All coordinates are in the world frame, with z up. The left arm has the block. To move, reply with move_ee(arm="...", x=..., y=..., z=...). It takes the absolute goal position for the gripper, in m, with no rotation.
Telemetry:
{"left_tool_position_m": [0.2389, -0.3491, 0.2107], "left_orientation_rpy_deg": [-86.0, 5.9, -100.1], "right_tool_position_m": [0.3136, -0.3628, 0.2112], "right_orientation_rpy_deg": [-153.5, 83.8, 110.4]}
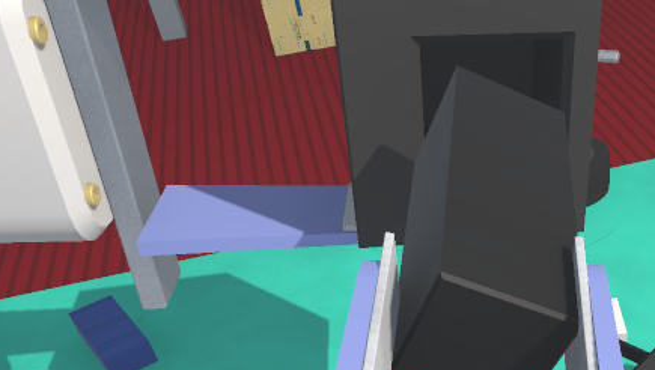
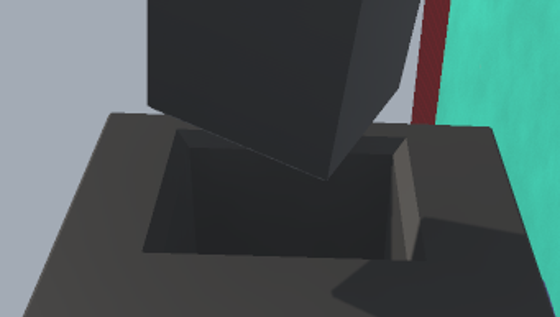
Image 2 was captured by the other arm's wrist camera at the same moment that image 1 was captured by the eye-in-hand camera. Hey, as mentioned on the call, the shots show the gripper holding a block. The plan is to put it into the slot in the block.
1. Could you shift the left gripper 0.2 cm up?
move_ee(arm="left", x=0.2389, y=-0.3491, z=0.2127)
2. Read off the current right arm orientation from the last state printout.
[-153.5, 83.8, 110.4]
